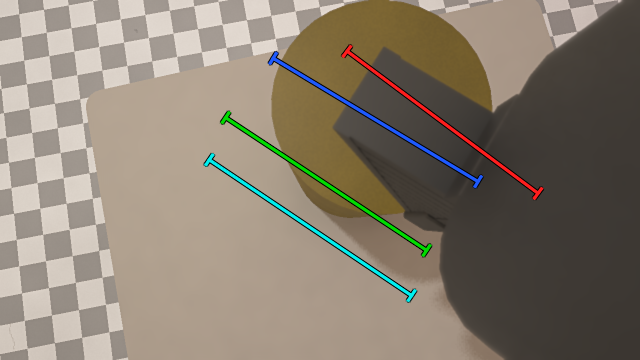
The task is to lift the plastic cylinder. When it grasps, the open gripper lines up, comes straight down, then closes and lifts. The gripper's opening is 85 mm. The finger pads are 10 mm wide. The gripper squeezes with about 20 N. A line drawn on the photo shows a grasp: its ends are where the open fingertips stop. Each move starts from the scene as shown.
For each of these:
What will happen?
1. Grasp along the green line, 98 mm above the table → It slips out as the fingers close.
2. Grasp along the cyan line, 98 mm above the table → The fingers miss it, and close on air.
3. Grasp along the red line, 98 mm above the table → A finger hits the plastic cylinder on the way in.
